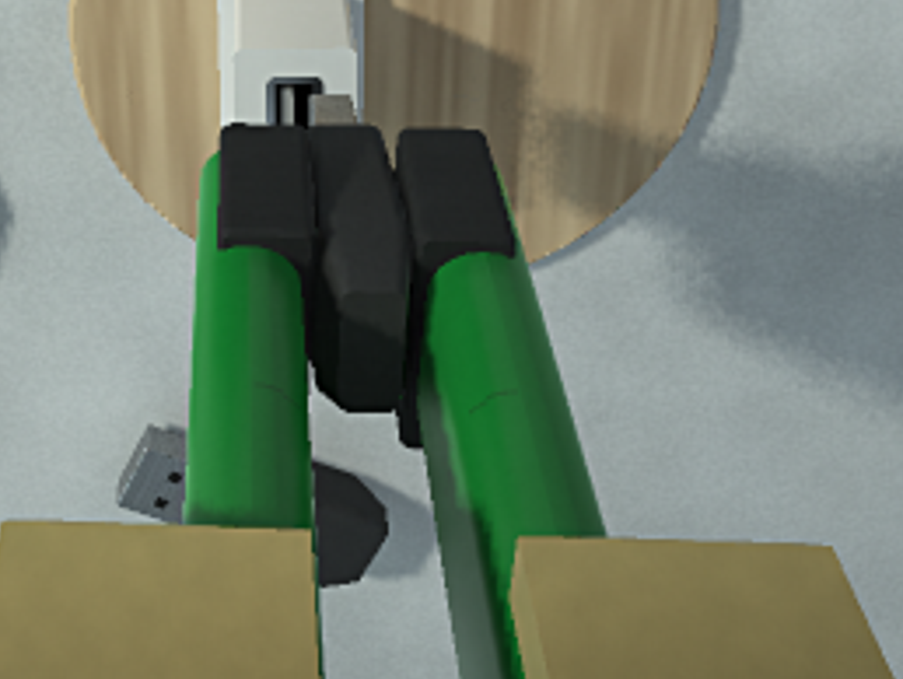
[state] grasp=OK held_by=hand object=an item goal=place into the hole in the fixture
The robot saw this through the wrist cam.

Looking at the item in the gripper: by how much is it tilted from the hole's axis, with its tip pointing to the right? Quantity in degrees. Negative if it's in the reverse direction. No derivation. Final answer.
-2
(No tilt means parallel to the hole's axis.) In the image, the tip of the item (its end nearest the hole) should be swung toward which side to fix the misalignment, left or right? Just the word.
right
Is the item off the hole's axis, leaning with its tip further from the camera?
yes
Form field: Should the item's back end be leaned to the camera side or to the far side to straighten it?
The back end should be leaned 9° to the far side.
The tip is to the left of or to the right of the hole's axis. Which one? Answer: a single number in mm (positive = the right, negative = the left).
+3.5
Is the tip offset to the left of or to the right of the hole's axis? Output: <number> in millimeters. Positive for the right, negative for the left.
+3.5
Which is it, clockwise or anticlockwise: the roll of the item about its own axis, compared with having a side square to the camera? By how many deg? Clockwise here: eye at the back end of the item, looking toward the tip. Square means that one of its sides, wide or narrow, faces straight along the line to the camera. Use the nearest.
13° clockwise
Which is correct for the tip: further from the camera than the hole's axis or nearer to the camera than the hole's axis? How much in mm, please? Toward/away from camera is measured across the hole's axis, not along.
1.3 mm nearer
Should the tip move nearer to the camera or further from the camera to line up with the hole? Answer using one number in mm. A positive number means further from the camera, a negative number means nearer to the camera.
+1.3
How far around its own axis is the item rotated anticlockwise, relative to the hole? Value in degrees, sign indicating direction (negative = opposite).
-2
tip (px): [328, 144]
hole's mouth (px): [295, 129]
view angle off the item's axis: 27°
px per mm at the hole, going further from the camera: 7.4
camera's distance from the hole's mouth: 15.5 cm
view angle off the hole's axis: 35°
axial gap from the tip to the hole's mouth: 5.2 mm
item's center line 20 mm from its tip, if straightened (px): [341, 268]
